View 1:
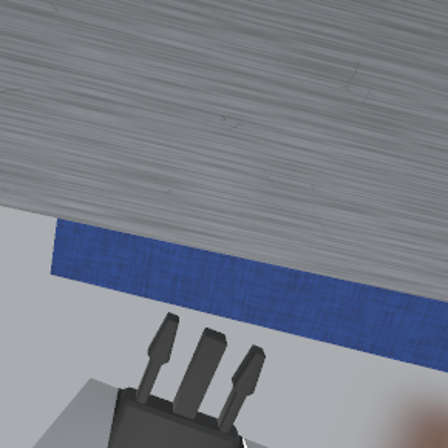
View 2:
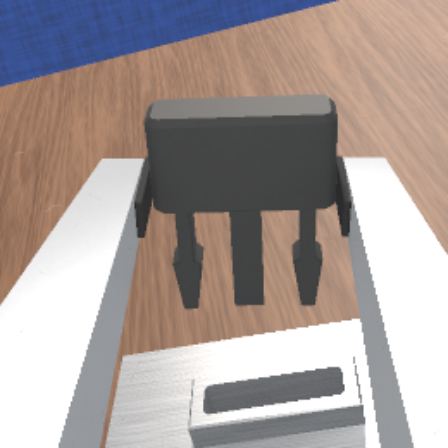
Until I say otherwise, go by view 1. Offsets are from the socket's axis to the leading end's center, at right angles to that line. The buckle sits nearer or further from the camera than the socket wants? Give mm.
Further, 4.3 mm.

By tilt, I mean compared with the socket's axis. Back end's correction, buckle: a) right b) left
a
